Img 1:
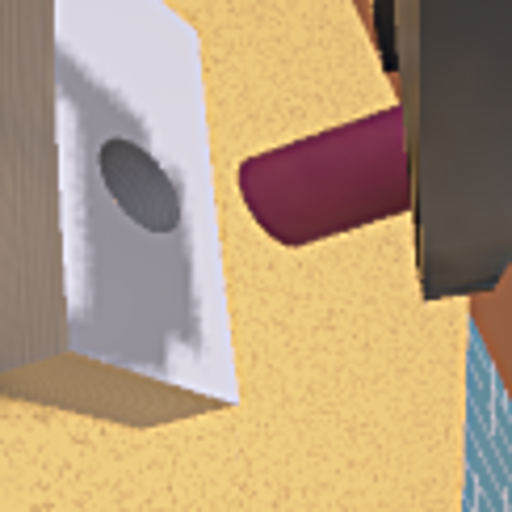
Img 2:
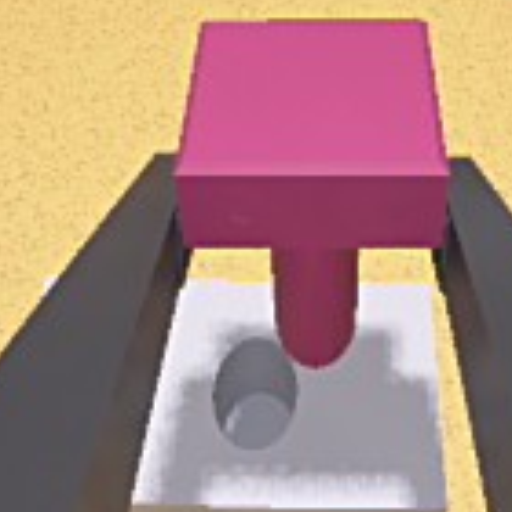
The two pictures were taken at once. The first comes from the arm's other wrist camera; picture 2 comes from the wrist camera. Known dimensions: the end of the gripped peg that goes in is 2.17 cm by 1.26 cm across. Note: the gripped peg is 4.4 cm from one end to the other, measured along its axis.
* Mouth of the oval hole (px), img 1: (141, 186)
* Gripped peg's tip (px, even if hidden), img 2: (315, 312)
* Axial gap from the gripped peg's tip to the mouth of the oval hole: 22 mm
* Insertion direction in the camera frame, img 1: [-0.93, 0.23, 0.27]
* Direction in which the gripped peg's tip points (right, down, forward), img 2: [0.02, 0.72, 0.69]
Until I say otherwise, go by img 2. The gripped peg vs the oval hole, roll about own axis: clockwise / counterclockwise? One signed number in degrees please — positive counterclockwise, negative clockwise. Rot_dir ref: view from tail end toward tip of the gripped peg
0.0
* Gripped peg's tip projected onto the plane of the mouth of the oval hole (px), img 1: (147, 246)
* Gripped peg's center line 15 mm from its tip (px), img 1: (364, 172)
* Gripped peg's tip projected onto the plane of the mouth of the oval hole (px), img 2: (314, 391)
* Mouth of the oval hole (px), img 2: (255, 391)
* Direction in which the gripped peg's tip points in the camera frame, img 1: [-0.93, 0.25, 0.26]
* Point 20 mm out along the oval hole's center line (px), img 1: (253, 146)
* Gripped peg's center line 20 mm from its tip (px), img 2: (314, 221)
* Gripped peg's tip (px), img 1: (270, 204)
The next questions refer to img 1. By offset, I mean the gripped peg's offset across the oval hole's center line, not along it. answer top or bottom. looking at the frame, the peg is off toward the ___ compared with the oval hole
bottom
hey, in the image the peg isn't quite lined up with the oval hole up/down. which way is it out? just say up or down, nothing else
down
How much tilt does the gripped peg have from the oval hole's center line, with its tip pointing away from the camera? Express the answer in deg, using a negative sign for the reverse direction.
-0.7
